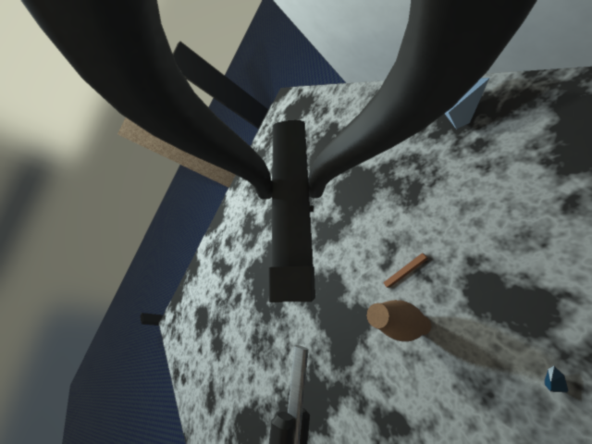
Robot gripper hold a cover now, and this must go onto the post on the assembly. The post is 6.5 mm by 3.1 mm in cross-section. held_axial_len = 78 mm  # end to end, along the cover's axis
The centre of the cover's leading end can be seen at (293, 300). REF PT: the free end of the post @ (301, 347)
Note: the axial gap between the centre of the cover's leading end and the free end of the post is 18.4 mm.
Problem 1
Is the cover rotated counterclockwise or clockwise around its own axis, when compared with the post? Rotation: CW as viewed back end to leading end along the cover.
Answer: counterclockwise
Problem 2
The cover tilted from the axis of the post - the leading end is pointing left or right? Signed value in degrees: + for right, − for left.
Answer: 8
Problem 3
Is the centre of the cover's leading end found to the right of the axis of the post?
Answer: no
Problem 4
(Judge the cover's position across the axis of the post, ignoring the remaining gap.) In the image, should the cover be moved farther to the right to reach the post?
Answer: Yes
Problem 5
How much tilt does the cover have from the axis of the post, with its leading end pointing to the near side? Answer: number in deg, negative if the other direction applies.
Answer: 1
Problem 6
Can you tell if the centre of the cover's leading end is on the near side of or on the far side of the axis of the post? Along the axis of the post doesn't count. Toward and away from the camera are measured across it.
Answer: near side
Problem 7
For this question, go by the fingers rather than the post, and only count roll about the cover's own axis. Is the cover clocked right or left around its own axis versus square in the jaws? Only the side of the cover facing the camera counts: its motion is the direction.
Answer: left
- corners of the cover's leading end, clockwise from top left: (268, 302), (276, 298), (315, 298), (312, 301)
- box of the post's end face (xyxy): [294, 345, 308, 349]
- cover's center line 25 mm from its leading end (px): (291, 238)
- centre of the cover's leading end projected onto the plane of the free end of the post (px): (287, 348)
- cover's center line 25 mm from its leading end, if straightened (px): (299, 238)
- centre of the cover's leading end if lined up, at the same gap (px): (306, 300)
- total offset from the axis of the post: 6.7 mm
